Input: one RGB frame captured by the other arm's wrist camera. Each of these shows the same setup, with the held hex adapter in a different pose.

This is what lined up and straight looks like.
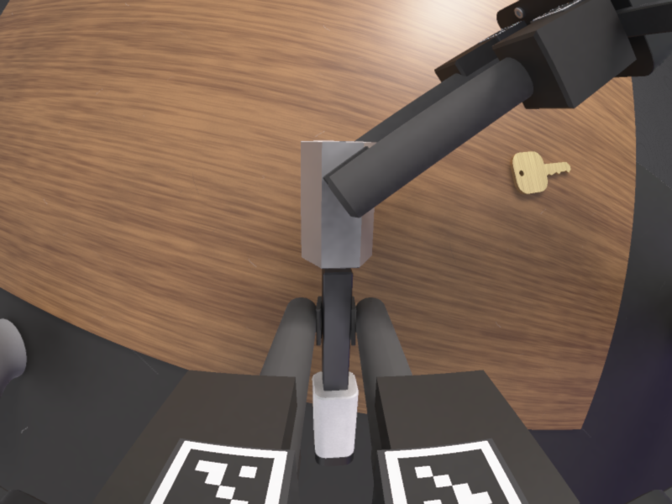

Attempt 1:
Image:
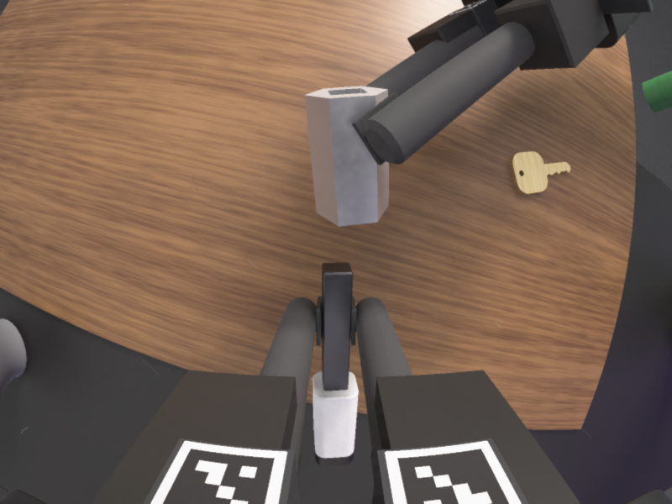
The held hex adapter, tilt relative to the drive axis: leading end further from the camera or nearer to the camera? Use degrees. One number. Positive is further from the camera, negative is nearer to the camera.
15
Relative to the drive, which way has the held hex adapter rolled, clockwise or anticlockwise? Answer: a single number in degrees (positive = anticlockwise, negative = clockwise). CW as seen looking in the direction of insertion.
0

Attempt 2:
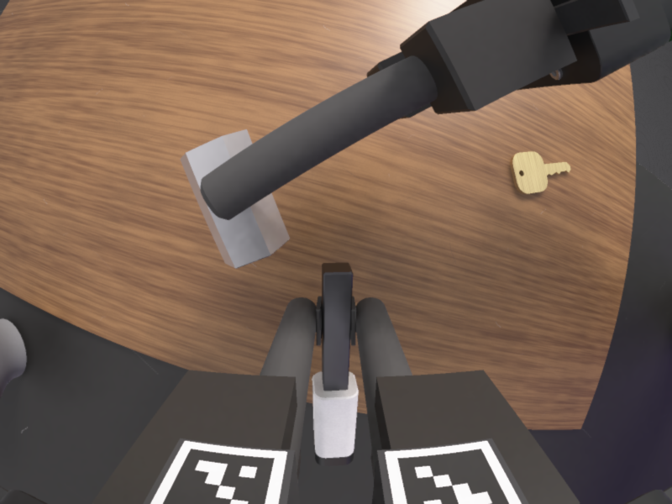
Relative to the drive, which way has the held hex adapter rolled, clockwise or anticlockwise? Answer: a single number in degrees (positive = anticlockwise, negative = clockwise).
0

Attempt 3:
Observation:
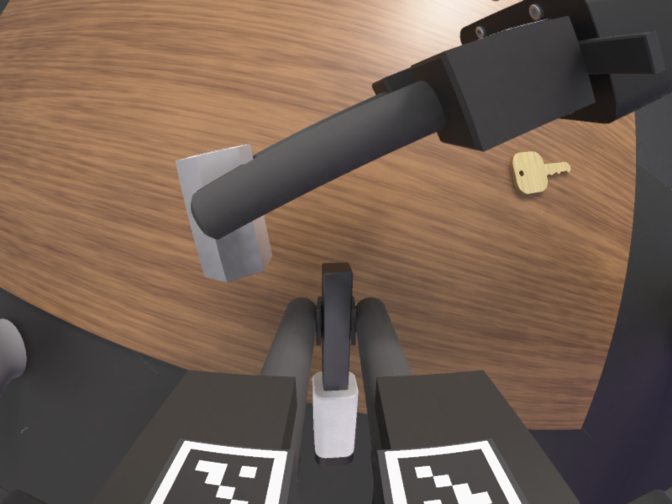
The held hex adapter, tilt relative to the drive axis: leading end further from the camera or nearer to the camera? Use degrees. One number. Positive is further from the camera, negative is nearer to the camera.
1
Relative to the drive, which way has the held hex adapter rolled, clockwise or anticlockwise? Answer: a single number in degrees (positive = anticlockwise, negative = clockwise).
21

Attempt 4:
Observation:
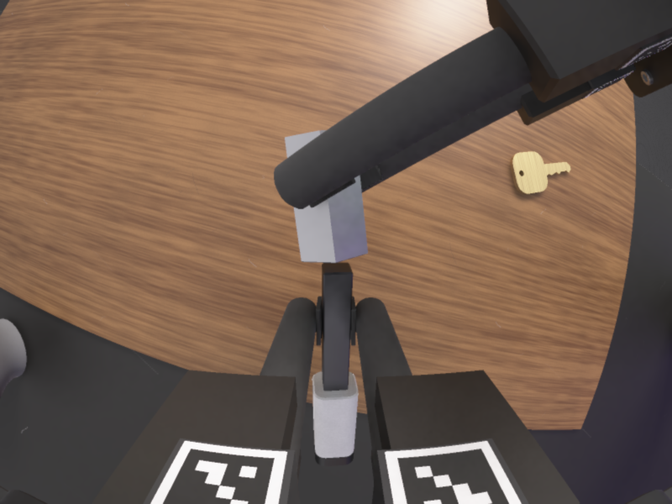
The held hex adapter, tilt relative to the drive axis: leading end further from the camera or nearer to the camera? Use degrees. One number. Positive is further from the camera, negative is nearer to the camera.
-5
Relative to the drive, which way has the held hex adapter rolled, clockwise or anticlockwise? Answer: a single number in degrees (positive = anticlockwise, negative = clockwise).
-33

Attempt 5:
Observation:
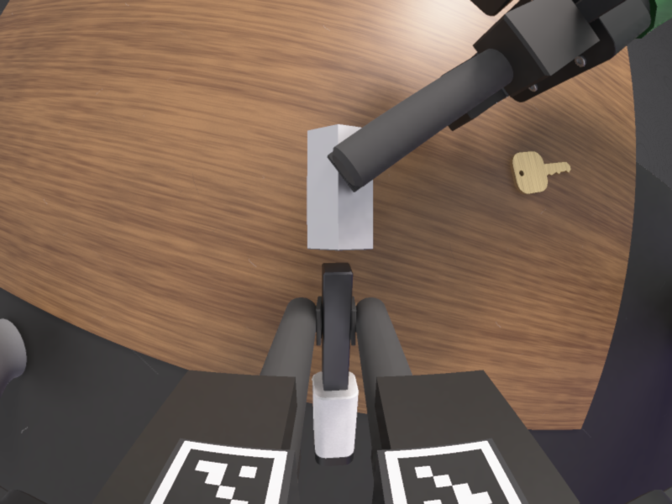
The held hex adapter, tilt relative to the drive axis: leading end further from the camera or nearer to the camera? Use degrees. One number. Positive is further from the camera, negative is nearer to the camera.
-15
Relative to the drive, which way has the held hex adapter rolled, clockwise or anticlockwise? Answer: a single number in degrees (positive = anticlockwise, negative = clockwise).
19
